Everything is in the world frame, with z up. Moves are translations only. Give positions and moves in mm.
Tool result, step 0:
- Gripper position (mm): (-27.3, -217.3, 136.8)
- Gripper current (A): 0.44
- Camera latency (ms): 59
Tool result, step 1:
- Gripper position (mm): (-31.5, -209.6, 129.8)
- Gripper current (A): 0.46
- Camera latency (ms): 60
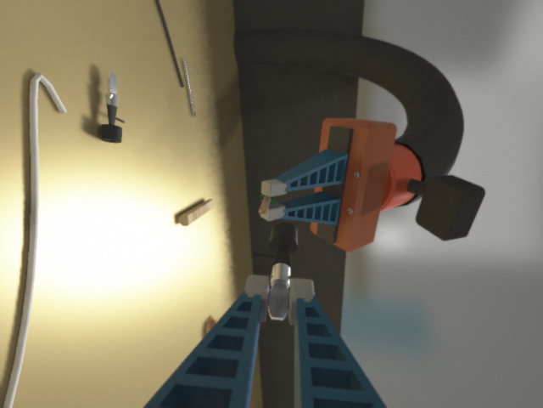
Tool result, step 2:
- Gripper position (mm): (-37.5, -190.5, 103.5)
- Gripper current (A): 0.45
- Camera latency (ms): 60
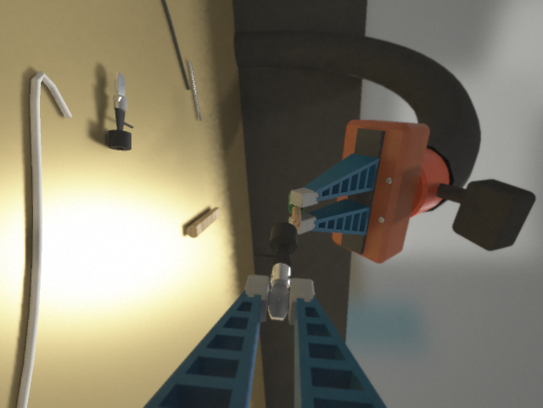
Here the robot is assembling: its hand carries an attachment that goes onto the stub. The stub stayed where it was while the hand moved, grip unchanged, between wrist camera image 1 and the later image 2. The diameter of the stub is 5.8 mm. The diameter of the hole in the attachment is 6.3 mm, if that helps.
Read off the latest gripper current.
0.45 A
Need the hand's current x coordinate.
-37.5 mm
